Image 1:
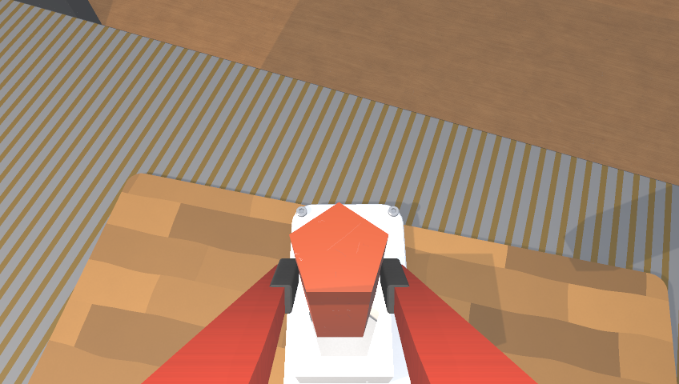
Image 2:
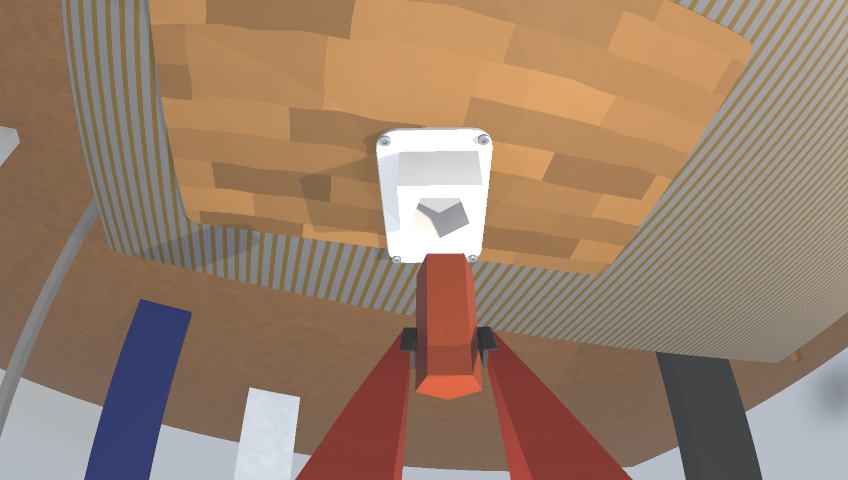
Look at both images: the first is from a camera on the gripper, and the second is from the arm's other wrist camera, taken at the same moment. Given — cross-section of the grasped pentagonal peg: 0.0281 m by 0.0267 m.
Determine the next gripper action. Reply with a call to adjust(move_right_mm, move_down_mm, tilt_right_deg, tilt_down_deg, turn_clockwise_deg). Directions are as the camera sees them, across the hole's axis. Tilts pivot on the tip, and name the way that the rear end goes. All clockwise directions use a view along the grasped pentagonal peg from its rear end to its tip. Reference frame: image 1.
adjust(1.6, -0.7, 0, 0, 0)
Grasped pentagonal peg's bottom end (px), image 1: [340, 305]
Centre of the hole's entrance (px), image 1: [344, 324]
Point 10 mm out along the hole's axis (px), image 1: [344, 319]
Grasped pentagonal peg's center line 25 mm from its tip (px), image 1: [339, 287]
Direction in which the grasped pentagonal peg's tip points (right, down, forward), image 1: [0.01, 0.47, 0.88]
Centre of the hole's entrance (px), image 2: [439, 216]
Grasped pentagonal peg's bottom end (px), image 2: [445, 269]
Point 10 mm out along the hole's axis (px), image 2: [440, 230]
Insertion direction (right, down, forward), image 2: [0.00, -0.75, 0.66]
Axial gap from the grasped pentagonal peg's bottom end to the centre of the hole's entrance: 36.1 mm
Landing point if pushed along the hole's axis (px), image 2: [443, 215]
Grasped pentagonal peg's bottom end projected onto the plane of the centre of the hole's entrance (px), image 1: [340, 325]
